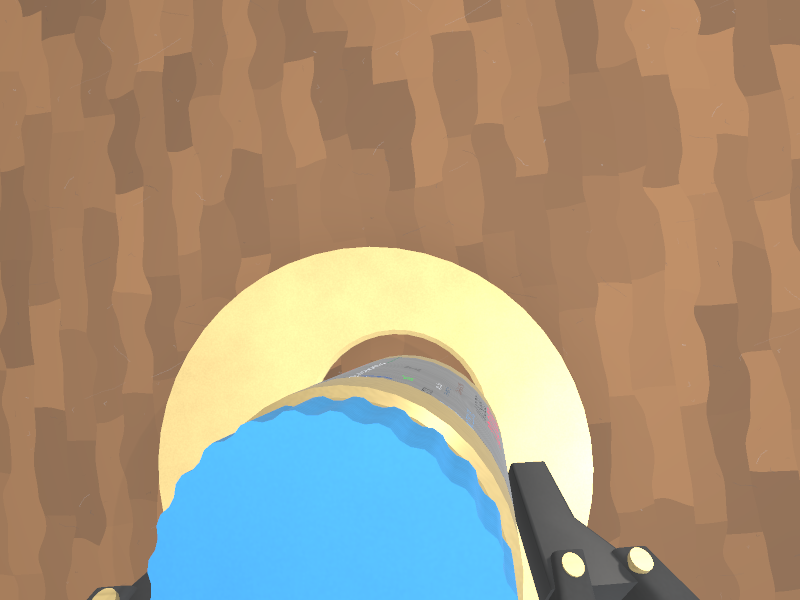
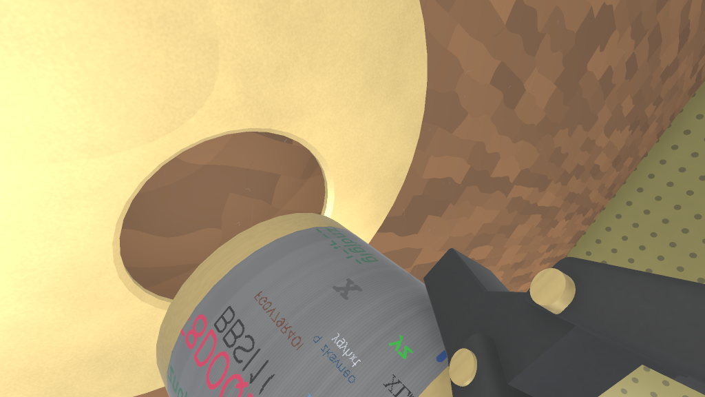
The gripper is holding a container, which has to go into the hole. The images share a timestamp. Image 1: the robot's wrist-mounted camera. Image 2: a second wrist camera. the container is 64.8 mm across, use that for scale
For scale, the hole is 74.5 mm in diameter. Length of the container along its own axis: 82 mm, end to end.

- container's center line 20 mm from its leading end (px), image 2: [309, 349]

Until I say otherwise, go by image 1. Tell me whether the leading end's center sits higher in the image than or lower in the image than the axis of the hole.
lower

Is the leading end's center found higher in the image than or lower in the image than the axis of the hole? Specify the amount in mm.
1.2 mm lower
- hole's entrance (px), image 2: [244, 230]
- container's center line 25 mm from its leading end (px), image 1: [394, 472]

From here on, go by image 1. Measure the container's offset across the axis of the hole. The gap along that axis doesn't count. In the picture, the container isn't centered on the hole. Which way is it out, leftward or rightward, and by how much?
Rightward, 6.5 mm

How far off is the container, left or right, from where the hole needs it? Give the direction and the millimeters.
6.5 mm right
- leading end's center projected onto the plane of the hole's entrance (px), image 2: [233, 244]
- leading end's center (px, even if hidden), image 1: [409, 446]

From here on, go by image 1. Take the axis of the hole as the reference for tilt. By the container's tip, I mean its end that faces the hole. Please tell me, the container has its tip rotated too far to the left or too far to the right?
Too far to the right.
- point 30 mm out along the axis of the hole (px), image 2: [283, 287]
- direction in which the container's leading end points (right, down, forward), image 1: [0.20, 0.05, 0.98]
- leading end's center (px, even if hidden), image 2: [271, 304]
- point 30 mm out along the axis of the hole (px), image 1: [391, 442]
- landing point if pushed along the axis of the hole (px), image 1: [411, 423]
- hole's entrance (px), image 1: [396, 420]
